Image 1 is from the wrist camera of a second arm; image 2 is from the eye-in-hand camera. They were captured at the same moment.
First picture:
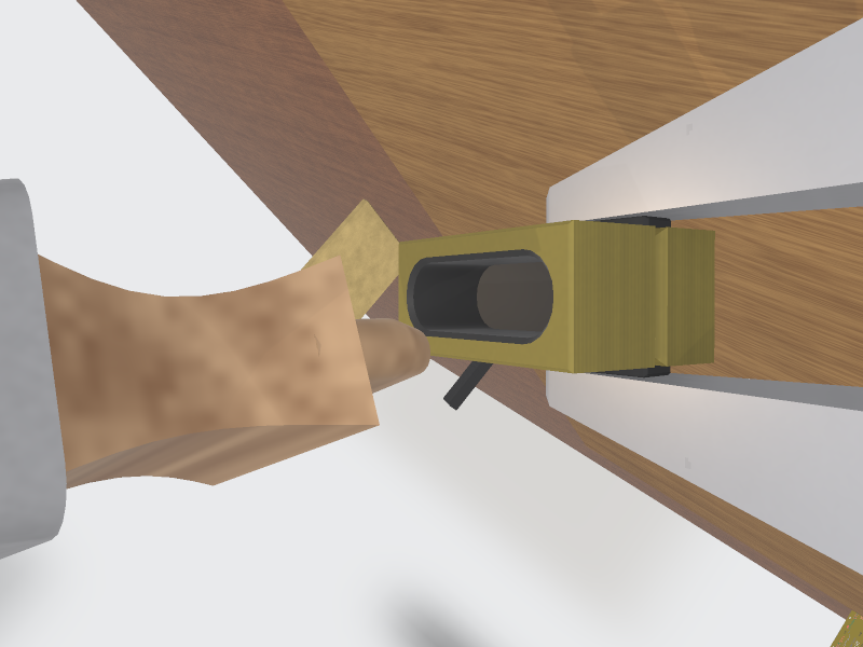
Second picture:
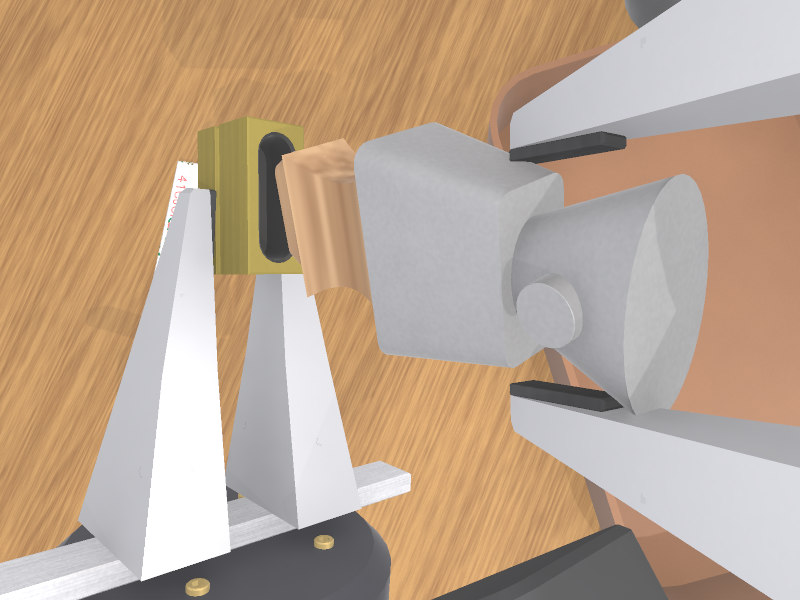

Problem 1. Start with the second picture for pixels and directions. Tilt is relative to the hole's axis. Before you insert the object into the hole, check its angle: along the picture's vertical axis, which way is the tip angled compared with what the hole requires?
Up
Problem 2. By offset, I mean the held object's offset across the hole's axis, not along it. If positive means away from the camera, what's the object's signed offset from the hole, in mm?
-8.4 mm
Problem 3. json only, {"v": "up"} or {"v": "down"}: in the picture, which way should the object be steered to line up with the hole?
{"v": "up"}
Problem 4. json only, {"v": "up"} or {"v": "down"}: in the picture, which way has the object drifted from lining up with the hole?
{"v": "down"}
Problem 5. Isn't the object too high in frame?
No
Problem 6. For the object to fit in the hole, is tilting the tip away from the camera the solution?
No
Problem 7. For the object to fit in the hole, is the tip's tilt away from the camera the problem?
Yes
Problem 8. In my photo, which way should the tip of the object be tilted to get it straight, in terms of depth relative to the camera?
Toward the camera
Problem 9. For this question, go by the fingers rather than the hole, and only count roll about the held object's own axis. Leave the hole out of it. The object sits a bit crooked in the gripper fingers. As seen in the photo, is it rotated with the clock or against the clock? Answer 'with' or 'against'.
against
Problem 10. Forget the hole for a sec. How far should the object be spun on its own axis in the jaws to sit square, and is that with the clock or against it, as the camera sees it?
19.9 degrees with the clock
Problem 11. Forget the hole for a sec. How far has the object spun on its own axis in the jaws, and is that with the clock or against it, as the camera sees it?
19.9 degrees against the clock
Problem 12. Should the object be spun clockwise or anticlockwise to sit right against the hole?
clockwise
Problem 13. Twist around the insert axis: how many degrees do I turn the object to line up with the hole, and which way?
19.9°, clockwise
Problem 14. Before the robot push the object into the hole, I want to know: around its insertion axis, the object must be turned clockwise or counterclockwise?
Clockwise
